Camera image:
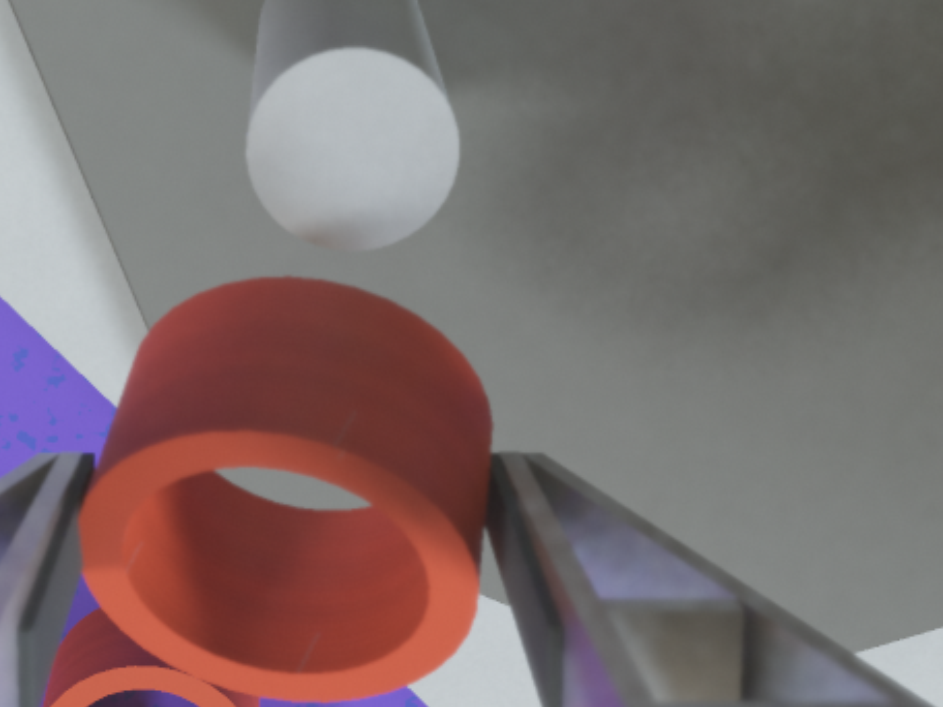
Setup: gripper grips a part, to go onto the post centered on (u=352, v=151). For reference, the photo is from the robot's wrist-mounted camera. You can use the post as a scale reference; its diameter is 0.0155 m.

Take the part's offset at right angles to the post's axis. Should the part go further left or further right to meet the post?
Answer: right
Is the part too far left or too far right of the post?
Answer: left
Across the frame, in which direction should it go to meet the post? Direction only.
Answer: right
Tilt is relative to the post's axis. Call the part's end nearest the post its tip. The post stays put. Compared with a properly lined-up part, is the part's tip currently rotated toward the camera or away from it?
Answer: The tip is rotated 18° toward the camera.
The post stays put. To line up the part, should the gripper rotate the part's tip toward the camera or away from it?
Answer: Rotate the tip 18° away from the camera.
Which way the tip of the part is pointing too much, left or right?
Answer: It points too much to the right.
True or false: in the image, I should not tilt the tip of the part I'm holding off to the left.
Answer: False
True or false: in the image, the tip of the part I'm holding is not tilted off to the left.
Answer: True
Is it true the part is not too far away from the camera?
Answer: No
